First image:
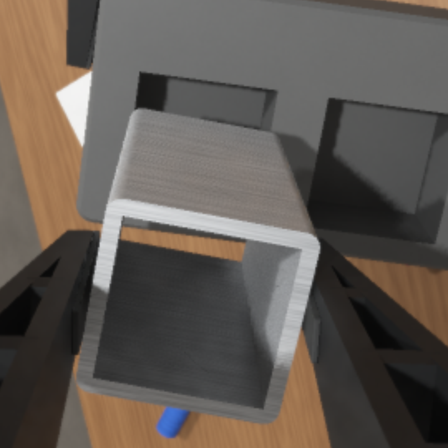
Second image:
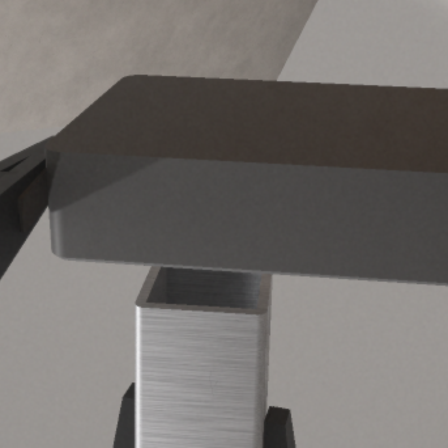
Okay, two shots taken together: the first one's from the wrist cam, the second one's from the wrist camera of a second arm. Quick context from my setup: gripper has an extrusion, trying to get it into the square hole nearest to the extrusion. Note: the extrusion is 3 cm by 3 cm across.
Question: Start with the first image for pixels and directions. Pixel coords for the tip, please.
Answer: [192, 192]
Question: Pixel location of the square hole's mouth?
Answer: [198, 147]
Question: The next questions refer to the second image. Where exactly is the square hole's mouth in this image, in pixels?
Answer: [211, 195]
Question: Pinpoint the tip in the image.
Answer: [208, 279]
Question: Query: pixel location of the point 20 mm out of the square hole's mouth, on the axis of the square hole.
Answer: [211, 274]
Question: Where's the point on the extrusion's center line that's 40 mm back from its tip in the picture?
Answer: [205, 423]
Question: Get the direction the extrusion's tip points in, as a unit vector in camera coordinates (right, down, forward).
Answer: [0.04, -0.97, -0.23]
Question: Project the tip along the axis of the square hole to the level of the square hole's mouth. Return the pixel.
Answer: [208, 190]
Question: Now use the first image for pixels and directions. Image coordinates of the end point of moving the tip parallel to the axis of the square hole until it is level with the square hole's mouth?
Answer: [191, 158]
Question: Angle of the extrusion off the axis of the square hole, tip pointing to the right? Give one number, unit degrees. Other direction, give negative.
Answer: 0
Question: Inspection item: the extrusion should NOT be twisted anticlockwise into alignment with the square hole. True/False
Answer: False
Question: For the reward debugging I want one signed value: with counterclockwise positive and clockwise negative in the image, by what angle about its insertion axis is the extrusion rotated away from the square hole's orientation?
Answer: -3°
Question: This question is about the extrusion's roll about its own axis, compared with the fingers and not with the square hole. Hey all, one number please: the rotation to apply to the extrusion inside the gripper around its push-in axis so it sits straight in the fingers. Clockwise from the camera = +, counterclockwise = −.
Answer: -9°
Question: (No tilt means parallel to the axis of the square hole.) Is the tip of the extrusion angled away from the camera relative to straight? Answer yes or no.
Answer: yes
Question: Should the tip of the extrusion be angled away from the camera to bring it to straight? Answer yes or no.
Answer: no
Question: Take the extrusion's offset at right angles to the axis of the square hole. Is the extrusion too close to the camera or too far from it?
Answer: Too far
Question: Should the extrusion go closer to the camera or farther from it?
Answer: Closer
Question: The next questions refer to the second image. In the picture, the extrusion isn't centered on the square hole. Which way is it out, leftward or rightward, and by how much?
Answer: Leftward, 0.7 mm
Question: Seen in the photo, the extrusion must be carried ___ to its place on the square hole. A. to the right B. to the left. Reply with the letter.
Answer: A
